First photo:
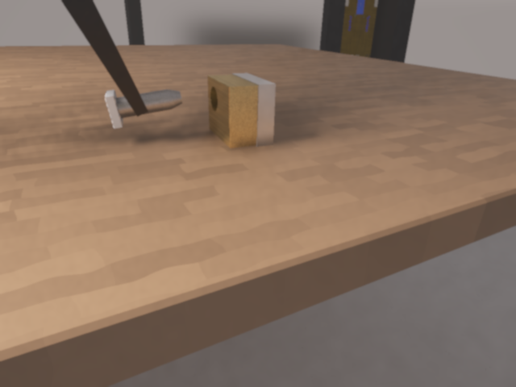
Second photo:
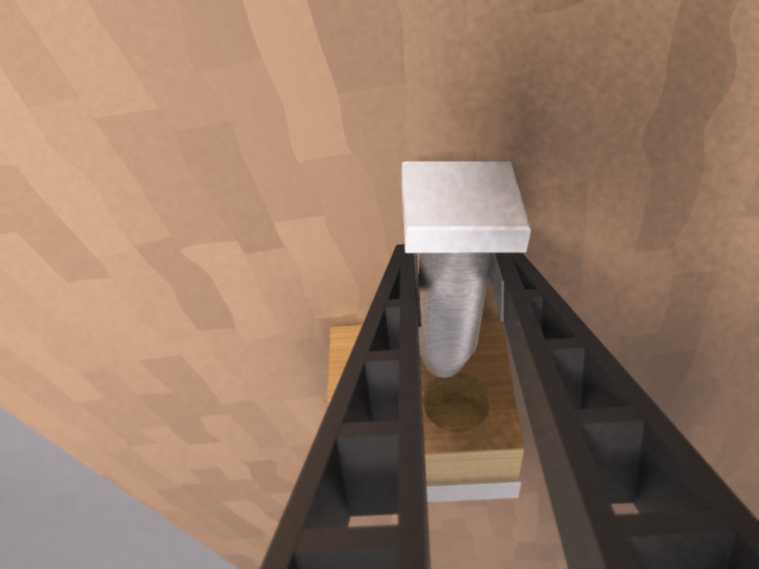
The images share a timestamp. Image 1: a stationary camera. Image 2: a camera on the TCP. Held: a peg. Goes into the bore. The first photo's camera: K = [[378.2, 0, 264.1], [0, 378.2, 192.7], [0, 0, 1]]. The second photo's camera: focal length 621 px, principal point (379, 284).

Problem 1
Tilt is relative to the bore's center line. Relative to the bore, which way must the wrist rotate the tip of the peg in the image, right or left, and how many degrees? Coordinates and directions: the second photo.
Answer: Right, 6 degrees
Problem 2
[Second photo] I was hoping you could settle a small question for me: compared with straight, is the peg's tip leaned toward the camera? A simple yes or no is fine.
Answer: Yes
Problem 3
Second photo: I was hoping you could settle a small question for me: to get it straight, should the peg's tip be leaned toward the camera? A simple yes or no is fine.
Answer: No
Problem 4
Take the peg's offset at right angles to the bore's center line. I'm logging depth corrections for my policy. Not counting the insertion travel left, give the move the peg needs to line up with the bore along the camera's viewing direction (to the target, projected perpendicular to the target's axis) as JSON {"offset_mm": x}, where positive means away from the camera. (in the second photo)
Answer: {"offset_mm": 3}
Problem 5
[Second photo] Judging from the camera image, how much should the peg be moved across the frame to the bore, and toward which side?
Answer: 3 mm toward the right
